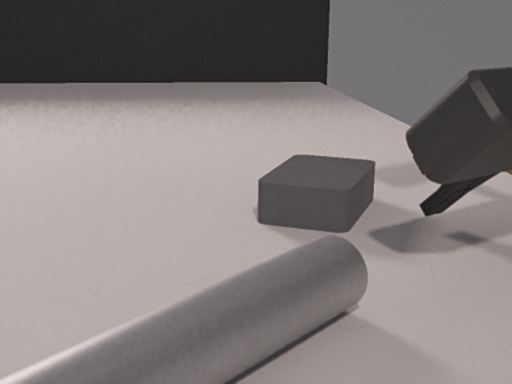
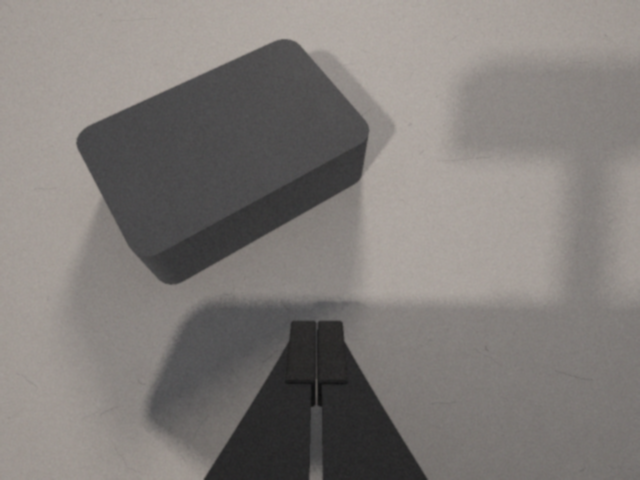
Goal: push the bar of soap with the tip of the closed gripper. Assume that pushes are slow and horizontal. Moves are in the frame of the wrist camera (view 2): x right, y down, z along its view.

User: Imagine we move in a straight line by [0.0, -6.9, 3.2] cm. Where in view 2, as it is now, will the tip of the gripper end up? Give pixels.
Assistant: [316, 127]

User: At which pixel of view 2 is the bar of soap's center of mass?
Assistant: [230, 156]

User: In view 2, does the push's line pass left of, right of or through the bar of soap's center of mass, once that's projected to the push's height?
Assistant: Right of it

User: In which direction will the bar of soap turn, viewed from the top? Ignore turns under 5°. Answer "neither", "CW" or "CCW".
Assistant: CCW

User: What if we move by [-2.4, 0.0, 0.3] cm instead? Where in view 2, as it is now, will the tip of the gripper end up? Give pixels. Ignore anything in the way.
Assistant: [238, 329]
